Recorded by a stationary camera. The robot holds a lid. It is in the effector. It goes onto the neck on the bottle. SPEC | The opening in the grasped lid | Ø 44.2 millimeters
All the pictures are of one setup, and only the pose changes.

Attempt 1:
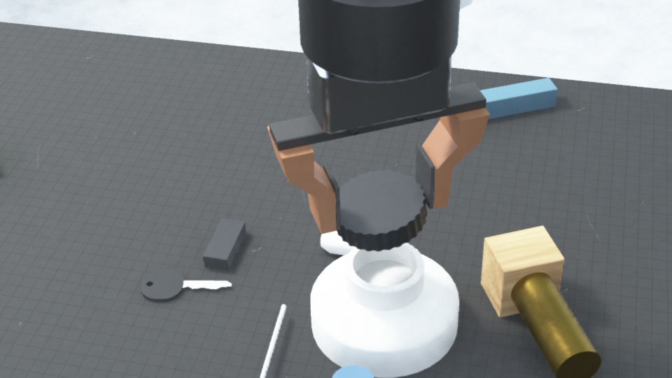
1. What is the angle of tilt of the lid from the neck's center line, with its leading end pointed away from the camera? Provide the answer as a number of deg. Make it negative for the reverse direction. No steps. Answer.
3
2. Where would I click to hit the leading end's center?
[380, 218]
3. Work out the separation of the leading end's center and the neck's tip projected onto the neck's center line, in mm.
27.2

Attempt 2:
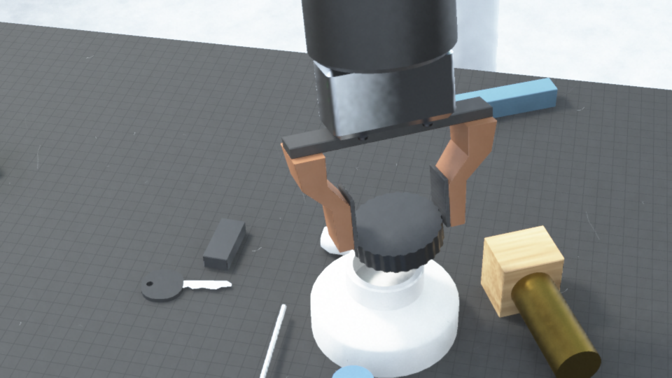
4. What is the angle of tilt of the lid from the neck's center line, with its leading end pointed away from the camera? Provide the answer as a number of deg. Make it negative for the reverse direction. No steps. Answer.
2
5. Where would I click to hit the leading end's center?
[397, 239]
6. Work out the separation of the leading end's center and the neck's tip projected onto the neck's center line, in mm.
15.3

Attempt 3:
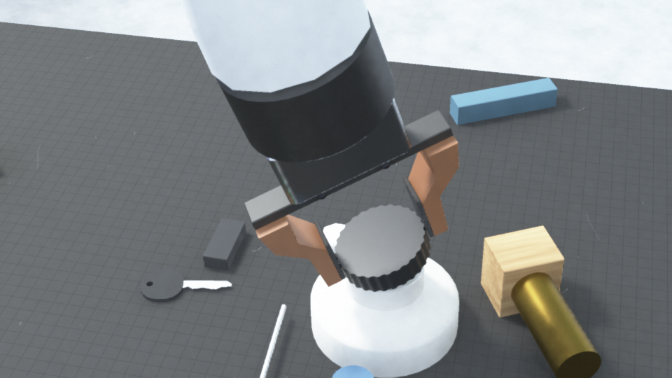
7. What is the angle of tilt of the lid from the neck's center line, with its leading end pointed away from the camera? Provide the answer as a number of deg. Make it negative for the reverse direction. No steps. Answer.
7
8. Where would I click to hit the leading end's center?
[385, 254]
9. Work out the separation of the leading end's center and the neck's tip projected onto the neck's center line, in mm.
10.1

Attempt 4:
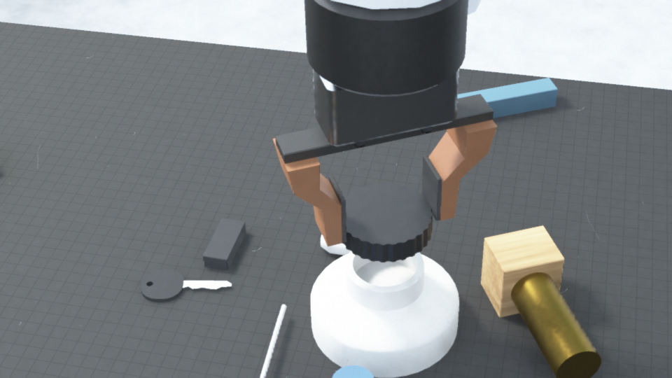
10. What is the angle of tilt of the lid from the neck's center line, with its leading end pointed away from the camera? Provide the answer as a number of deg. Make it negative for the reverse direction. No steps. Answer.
0
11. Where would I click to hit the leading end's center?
[385, 230]
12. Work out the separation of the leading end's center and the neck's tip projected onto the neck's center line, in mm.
23.9
